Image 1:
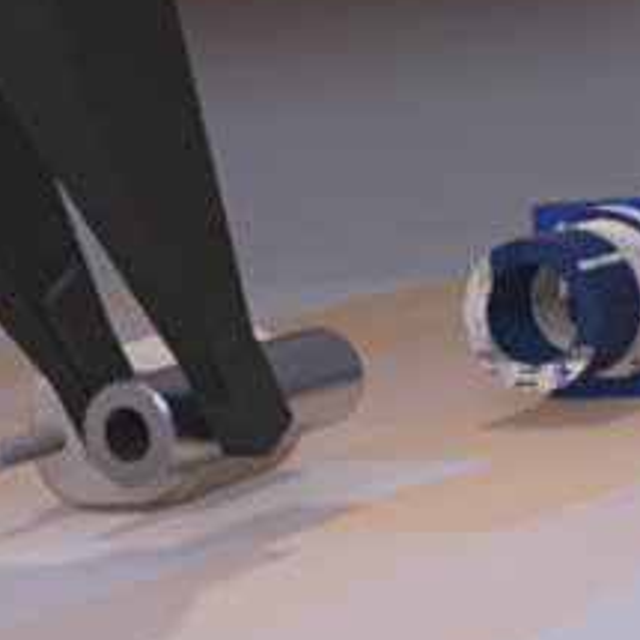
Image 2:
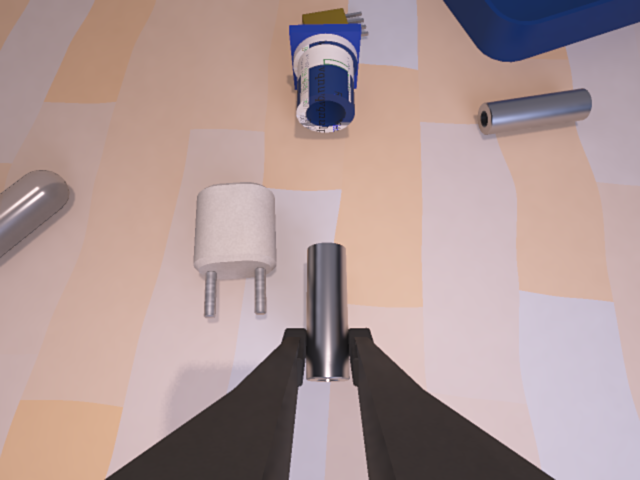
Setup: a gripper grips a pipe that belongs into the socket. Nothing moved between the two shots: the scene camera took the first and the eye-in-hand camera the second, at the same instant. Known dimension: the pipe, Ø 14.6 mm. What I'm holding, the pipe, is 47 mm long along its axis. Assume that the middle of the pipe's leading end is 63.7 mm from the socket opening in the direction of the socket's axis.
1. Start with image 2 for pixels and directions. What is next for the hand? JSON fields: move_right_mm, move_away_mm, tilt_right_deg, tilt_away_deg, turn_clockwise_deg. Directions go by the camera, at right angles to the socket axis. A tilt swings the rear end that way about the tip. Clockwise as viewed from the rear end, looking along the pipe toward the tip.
{"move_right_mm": 0.0, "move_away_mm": 0.0, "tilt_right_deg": 0, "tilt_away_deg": 0, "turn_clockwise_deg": 0}
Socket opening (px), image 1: [531, 315]
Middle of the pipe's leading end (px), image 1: [321, 376]
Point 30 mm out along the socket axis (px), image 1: [439, 342]
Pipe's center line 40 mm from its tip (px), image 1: [157, 425]
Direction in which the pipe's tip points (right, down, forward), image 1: [0.45, -0.09, 0.89]
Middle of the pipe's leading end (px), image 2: [326, 249]
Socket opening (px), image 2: [325, 114]
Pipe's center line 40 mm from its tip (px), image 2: [327, 359]
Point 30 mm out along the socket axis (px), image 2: [326, 173]
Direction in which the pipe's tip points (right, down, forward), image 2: [0.00, -0.92, 0.40]
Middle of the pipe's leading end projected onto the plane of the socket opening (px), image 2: [325, 114]
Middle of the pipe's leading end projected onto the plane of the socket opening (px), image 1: [531, 314]
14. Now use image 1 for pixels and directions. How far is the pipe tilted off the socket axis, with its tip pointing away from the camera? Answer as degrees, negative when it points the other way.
0
